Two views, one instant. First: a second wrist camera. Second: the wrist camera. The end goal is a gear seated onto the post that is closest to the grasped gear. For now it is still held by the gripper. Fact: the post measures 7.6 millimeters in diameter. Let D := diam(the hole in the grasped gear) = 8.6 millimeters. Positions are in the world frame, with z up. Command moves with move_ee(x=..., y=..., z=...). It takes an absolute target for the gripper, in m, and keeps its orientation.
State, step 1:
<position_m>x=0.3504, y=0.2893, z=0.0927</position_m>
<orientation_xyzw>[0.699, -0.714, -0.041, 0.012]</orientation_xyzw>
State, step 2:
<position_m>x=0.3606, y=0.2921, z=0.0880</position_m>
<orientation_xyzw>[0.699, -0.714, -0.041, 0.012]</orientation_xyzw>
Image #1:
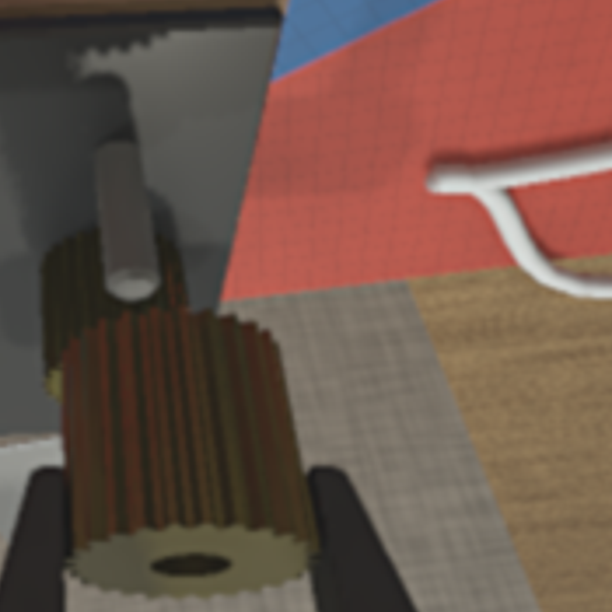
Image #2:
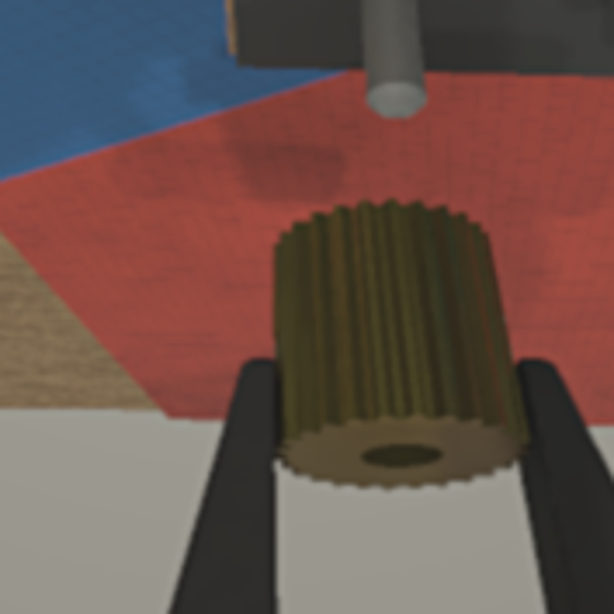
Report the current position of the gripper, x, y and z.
x=0.3606, y=0.2921, z=0.0880
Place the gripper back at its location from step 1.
move_ee(x=0.3504, y=0.2893, z=0.0927)
